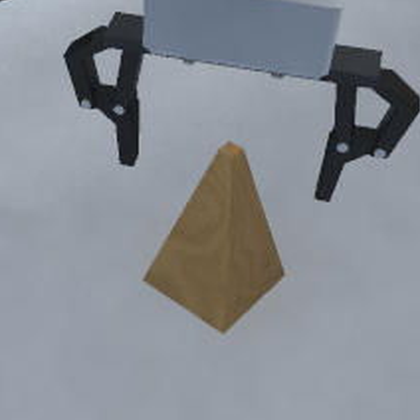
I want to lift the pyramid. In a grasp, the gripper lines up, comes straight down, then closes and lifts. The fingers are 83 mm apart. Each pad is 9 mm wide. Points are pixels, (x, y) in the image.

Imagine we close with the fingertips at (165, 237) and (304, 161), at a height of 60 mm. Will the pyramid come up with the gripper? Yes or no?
Yes
